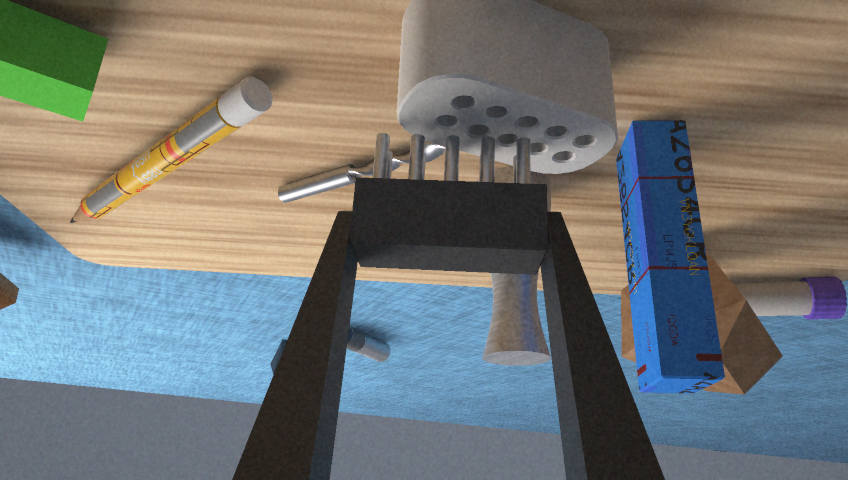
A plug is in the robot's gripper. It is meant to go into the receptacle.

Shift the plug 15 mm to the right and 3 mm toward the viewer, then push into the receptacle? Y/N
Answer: No. Tilt the plug's tail end 2.4° toward the viewer, pivoting on its leading end. Roll it 27.2° clockwise, as seen from its tail end. Then make that move, and push it straight in.

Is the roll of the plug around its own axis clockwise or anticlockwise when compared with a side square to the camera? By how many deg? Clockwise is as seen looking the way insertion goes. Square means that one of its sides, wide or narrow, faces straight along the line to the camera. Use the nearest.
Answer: anticlockwise, 1.0°

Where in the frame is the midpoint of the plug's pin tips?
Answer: [452, 147]

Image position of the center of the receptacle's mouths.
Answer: [517, 132]

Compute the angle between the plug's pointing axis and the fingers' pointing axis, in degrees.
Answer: 22.4°

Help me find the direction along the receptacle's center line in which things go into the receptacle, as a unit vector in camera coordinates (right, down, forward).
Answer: [0.03, -0.92, 0.39]

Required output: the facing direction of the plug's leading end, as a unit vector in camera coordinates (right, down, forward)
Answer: [0.06, -0.93, 0.35]

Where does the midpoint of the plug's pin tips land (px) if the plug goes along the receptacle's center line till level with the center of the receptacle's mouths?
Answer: [453, 140]
